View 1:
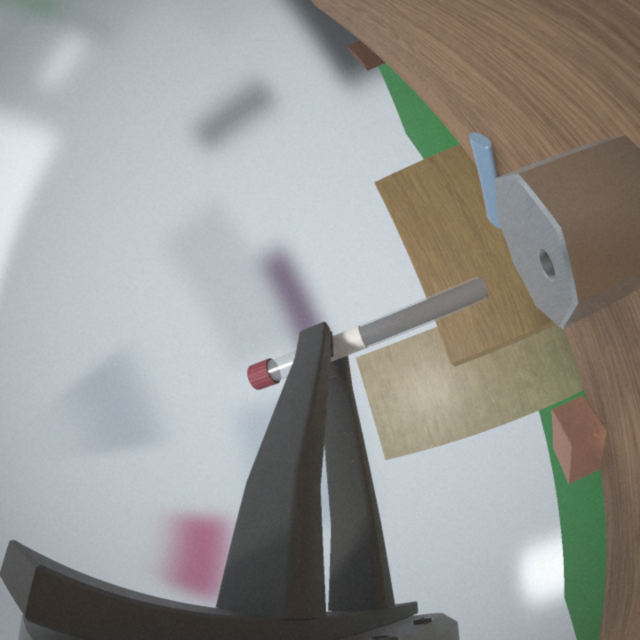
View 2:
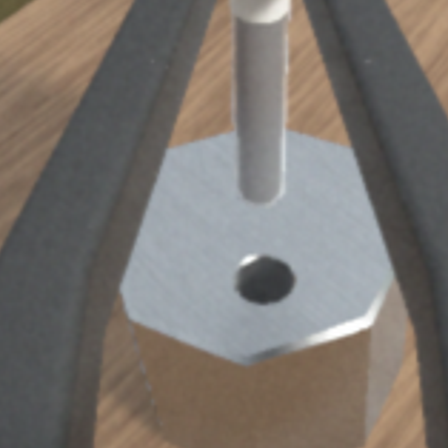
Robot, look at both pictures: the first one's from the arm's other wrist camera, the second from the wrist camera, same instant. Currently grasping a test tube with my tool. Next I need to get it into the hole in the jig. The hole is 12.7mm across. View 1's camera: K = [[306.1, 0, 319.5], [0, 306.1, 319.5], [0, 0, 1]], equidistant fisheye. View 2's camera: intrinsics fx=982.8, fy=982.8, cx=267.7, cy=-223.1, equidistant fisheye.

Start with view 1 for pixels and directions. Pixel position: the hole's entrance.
(546, 264)
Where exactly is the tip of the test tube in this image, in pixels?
(483, 287)
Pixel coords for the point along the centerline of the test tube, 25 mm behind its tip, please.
(424, 311)
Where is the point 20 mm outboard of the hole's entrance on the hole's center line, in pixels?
(503, 283)
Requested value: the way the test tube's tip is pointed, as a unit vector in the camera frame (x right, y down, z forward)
[0.88, -0.37, -0.28]
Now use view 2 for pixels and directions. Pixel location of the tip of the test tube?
(259, 191)
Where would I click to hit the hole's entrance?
(264, 279)
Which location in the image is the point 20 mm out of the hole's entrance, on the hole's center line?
(259, 222)
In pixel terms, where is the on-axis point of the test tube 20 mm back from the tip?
(259, 126)
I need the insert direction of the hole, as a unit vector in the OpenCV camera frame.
[0.05, 0.90, 0.44]
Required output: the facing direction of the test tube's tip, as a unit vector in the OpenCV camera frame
[-0.01, 0.87, 0.50]
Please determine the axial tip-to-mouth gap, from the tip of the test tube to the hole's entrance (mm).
27.7
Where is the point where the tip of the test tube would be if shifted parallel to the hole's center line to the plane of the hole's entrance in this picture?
(266, 272)
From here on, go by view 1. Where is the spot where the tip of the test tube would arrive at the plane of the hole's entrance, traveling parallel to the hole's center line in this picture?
(543, 261)
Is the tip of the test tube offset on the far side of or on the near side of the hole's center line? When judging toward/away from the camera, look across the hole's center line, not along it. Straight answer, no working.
far side
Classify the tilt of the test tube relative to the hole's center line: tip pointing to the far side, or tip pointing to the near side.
far side
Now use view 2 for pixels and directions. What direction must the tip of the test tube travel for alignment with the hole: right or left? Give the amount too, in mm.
0.6 mm left
